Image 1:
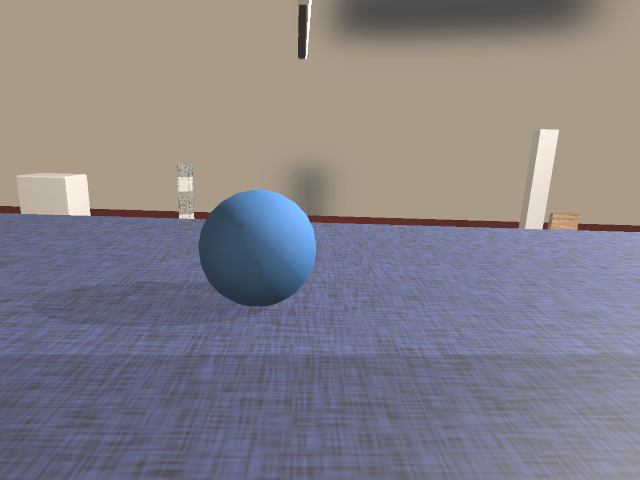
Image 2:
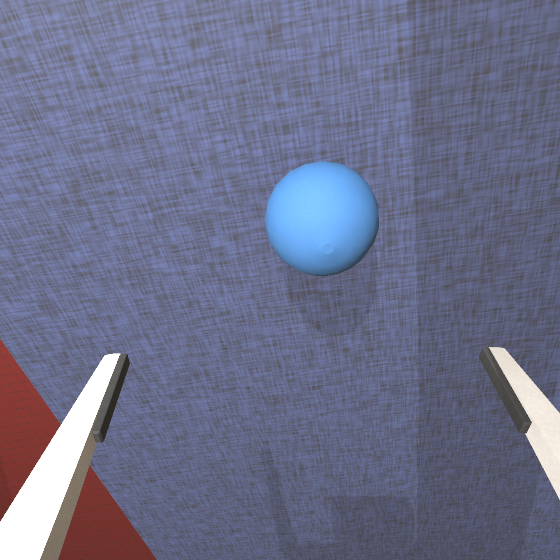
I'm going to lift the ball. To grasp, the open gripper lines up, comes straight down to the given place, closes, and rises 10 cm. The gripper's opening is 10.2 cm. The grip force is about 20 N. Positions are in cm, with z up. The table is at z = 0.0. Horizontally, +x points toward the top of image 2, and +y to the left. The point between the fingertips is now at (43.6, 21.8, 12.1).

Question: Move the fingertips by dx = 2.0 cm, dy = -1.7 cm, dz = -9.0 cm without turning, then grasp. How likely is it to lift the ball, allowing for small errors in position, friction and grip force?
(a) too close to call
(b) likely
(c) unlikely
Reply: c
